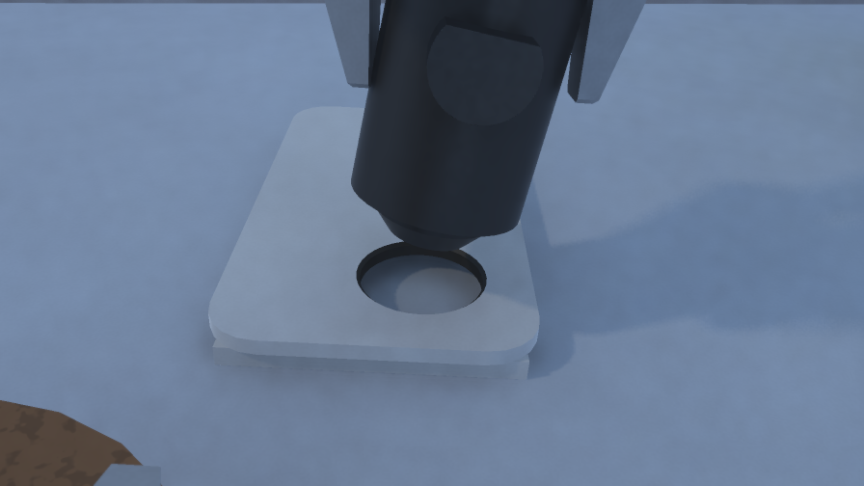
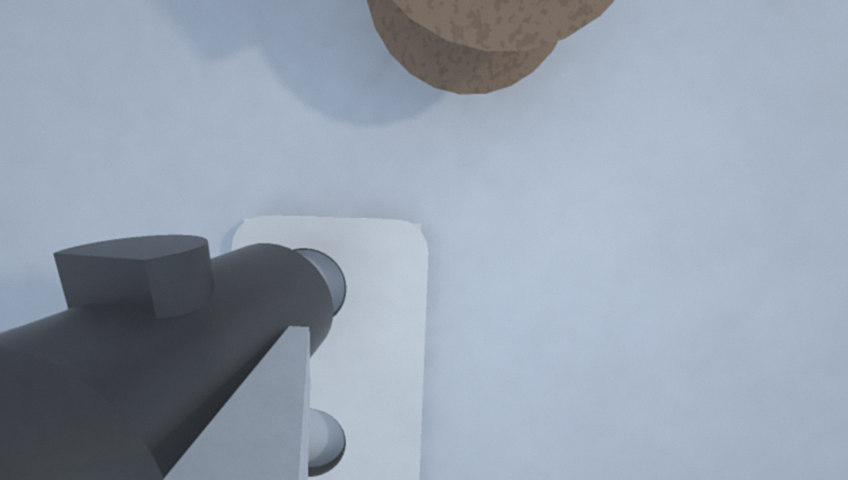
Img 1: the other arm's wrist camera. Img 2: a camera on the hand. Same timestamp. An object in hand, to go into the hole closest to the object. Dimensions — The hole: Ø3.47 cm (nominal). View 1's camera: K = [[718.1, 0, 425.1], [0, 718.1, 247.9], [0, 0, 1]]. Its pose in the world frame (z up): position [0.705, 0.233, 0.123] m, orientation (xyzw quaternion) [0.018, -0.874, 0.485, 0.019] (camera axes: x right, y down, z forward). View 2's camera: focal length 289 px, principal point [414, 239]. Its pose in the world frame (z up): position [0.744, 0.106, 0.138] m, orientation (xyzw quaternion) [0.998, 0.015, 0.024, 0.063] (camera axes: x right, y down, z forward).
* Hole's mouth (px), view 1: [421, 274]
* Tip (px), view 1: [427, 231]
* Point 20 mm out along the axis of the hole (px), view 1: [425, 212]
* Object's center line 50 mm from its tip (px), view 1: [474, 43]
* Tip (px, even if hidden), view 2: [289, 292]
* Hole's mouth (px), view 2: [305, 288]
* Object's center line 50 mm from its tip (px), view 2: [166, 381]
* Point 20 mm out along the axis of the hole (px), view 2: [287, 303]
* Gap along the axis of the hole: 1.6 cm
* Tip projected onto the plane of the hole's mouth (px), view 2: [303, 281]
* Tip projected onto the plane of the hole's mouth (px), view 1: [424, 281]
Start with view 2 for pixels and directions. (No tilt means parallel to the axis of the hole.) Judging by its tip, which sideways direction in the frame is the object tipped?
Right
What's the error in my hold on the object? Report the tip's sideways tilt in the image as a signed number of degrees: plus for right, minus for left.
10°
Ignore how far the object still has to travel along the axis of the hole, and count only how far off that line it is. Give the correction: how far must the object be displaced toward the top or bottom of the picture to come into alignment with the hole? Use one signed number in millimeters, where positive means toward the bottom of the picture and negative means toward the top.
+3 mm
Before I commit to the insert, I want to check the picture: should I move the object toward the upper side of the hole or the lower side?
Move it toward the lower side in the picture.
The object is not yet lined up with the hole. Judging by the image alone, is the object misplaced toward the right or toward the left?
Toward the left
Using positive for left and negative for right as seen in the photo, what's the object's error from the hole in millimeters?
+1 mm
